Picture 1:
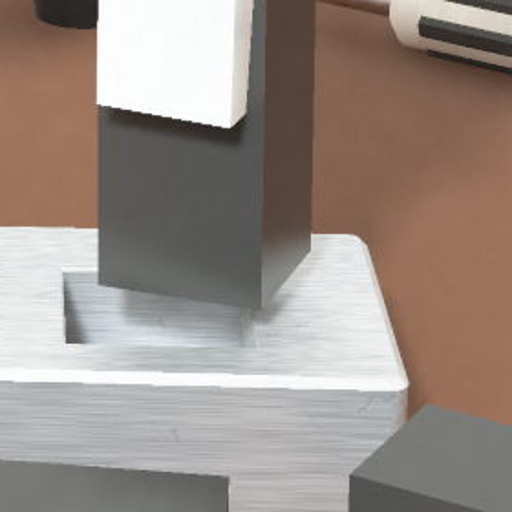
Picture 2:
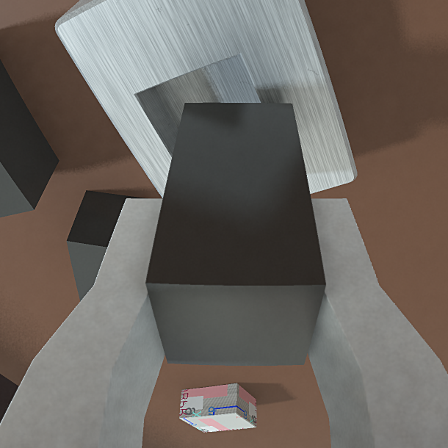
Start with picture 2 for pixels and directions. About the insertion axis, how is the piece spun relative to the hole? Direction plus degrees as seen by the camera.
CW 22°

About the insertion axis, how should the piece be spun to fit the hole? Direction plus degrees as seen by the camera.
CCW 22°

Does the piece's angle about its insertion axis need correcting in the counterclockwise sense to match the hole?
Yes.

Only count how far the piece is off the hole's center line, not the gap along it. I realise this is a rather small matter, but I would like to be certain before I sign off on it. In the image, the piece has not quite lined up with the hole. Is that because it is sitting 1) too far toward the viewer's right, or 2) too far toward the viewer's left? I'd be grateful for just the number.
1

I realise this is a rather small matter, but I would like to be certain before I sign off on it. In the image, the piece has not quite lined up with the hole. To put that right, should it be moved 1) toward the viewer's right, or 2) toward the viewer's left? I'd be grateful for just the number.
2

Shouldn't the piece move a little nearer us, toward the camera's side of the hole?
Yes

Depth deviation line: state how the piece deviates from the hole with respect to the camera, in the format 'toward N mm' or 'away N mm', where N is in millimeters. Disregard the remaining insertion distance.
away 5.2 mm

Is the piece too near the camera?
No
